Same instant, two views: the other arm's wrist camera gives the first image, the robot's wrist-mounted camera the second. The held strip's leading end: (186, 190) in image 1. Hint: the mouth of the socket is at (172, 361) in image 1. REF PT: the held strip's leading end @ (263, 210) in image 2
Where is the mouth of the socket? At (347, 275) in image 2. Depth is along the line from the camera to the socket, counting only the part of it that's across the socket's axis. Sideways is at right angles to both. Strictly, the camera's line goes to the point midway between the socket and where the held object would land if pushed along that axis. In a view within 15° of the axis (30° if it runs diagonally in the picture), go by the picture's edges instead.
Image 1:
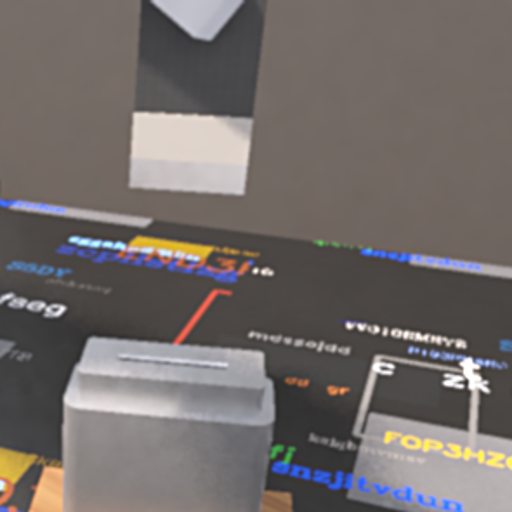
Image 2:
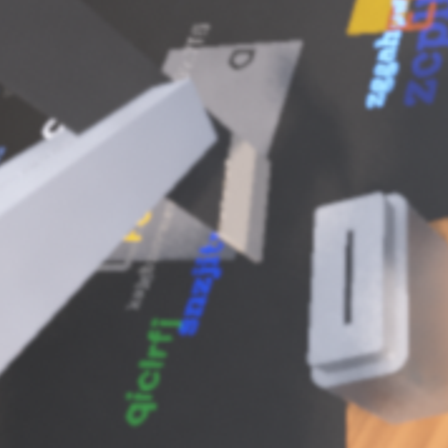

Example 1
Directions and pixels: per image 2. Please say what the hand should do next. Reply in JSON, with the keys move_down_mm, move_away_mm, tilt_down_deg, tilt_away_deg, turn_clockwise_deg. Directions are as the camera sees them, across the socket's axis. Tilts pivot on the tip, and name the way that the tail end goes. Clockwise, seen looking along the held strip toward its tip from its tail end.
{"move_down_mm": -0.1, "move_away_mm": 0.1, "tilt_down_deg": 0, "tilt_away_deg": 0, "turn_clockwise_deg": 0}

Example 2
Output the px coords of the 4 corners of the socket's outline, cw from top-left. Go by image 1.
(119, 355), (226, 364), (226, 368), (118, 359)

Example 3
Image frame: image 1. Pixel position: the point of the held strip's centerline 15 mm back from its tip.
(196, 75)

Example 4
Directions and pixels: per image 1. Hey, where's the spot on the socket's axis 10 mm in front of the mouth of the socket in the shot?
(177, 300)

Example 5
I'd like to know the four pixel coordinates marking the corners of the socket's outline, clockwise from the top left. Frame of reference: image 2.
(345, 230), (352, 228), (350, 322), (342, 324)

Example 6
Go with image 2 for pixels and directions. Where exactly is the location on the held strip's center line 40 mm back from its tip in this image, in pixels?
(72, 61)

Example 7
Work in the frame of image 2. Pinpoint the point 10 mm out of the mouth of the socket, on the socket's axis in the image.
(318, 252)

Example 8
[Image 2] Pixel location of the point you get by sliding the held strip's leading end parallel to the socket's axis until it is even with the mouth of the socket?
(347, 275)

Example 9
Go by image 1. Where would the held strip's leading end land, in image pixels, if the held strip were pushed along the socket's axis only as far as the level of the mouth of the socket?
(171, 361)

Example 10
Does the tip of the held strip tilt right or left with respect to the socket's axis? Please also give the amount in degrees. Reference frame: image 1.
left, 1°
